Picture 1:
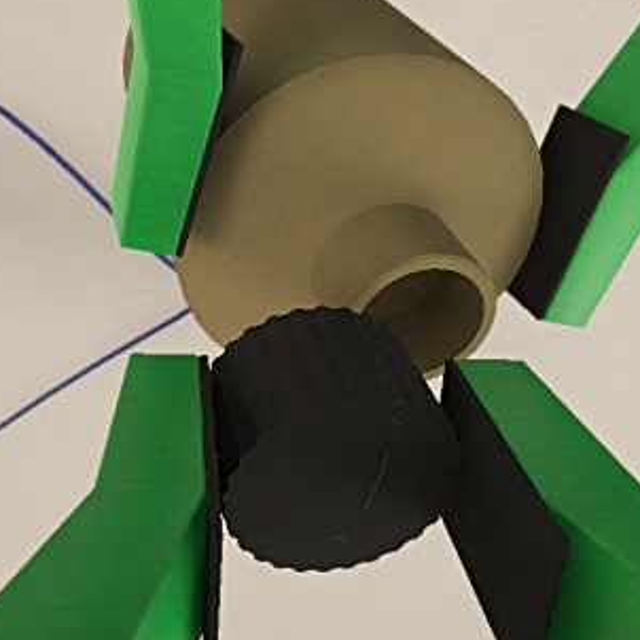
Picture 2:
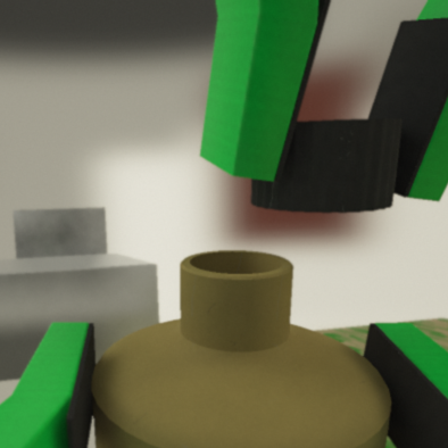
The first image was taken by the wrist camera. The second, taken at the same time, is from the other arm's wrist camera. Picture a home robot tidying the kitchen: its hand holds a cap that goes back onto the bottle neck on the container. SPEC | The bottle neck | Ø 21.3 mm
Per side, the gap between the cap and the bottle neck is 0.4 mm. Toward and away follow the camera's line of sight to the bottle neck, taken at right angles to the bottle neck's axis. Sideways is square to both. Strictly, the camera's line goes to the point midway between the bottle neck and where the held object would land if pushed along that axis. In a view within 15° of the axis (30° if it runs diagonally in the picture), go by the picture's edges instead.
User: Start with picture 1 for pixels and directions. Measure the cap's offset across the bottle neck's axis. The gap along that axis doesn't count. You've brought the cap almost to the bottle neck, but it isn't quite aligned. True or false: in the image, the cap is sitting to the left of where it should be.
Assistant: True
